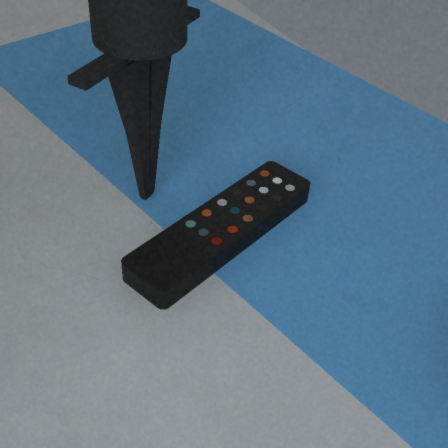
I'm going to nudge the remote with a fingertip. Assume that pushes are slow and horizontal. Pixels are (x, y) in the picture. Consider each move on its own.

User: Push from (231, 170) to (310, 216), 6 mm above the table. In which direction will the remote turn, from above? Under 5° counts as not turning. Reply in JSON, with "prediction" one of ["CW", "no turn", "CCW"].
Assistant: {"prediction": "CW"}

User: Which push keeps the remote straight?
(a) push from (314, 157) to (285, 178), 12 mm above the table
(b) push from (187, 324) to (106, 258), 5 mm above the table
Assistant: (a)

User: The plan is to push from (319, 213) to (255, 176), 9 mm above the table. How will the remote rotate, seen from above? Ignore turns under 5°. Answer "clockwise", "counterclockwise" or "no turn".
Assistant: counterclockwise

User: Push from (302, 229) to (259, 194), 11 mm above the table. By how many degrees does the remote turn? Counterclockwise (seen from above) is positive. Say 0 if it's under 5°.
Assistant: 18

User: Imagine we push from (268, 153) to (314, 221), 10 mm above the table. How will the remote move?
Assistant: It slides, and turns clockwise by about 35° (seen from above).
